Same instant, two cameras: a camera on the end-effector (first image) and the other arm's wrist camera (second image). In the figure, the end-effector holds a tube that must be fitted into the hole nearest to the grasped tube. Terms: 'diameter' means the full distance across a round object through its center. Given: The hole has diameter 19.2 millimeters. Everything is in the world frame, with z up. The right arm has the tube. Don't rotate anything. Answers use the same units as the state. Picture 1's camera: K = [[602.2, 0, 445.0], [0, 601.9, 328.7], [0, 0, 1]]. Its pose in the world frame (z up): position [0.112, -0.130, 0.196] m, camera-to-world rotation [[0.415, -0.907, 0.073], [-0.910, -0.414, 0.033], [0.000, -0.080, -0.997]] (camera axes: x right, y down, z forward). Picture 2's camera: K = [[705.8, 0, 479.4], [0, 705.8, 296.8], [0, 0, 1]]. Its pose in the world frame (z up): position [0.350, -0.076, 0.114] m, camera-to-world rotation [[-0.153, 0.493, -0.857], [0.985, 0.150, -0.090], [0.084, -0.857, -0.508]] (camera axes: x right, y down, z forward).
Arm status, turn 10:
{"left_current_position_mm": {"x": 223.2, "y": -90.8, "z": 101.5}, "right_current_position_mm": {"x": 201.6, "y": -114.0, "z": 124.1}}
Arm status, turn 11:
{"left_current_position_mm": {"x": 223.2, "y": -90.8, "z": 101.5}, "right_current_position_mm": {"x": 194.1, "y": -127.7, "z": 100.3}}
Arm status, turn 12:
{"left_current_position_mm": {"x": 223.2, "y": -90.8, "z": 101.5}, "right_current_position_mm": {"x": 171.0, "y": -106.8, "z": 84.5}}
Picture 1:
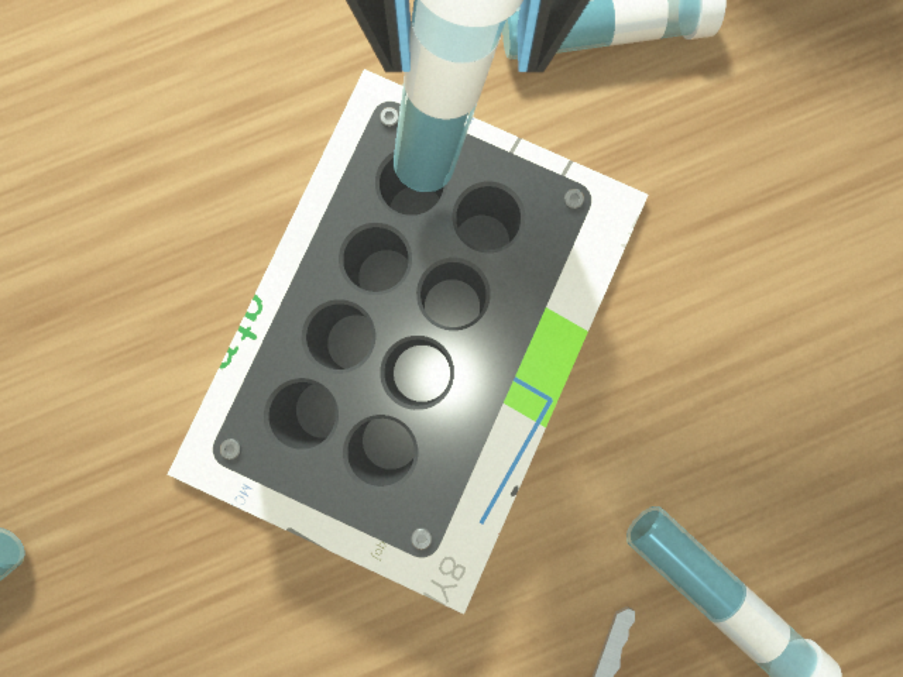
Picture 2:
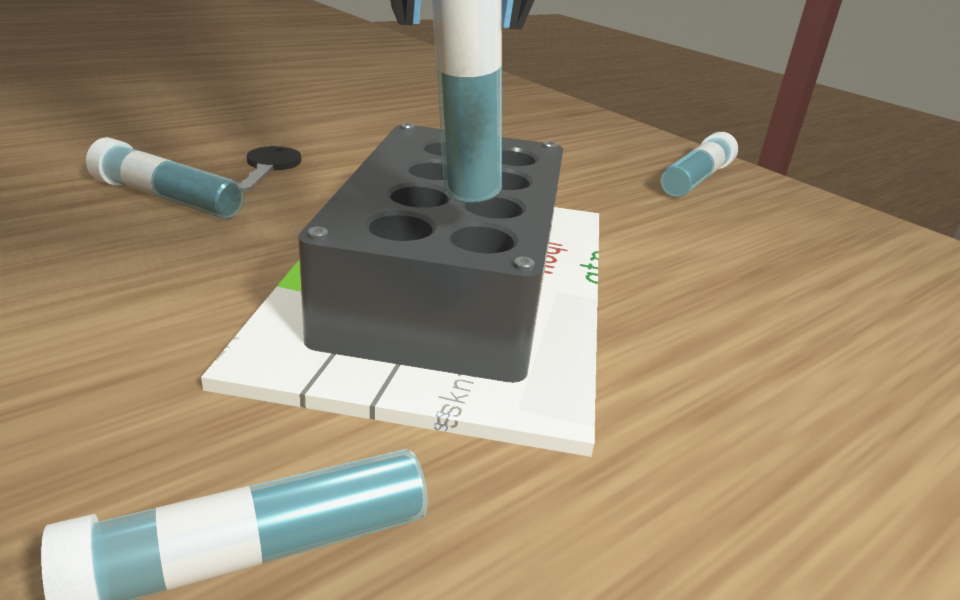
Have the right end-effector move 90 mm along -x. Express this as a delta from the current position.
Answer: {"x": -90.0, "y": 0.0, "z": 0.0}
